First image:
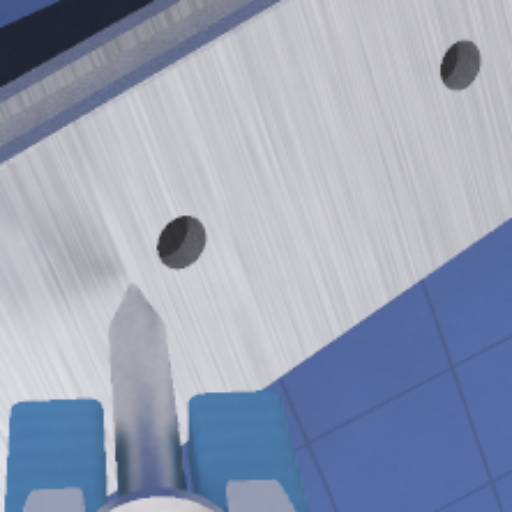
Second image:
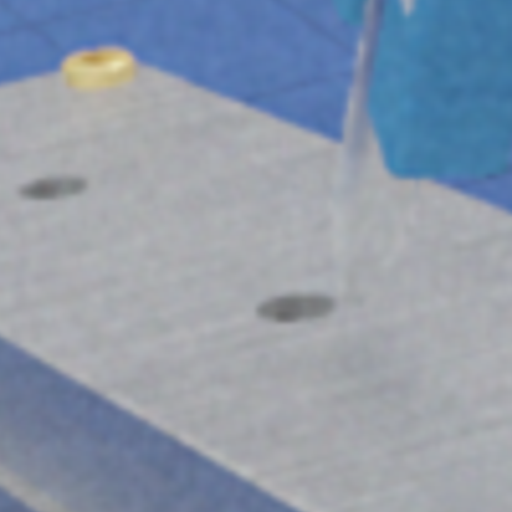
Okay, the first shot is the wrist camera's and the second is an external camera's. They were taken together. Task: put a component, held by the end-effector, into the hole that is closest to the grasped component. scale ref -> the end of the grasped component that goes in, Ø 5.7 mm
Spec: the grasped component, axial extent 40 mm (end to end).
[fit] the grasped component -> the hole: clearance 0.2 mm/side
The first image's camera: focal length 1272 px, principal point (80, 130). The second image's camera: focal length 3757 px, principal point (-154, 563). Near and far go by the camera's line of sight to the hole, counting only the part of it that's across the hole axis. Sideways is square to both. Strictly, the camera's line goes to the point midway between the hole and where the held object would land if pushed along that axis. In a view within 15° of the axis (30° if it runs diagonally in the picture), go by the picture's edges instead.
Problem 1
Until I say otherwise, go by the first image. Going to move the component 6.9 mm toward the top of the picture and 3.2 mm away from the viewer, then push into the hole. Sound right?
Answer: Not yet. Tilt the component's rear end 23° toward the top of the picture and 15° away from the viewer, pivoting on its leading end. Then make that move, and guide it straight in.
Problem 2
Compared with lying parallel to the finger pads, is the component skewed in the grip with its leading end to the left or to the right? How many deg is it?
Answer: 0°
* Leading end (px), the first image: (132, 286)
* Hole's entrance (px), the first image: (181, 242)
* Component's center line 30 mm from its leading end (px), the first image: (150, 474)
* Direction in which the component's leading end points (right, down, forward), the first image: [-0.01, -0.42, 0.91]
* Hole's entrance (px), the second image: (297, 307)
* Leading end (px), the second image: (352, 312)
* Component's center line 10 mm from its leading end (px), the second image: (372, 208)
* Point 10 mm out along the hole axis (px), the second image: (286, 177)
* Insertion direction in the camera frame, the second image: [0.12, 0.92, 0.38]
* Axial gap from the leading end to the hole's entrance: 1.5 mm
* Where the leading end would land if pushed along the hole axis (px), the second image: (353, 332)
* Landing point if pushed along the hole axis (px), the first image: (125, 281)
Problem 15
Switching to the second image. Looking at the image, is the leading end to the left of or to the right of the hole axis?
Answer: Right
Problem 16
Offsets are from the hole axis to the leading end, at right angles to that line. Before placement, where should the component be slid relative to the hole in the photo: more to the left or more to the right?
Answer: It should be slid more to the left.
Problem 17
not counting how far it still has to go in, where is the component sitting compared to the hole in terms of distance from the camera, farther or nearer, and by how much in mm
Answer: nearer, 6.5 mm
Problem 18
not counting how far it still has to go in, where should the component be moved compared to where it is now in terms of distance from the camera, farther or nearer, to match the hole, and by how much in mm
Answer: farther, 6.5 mm
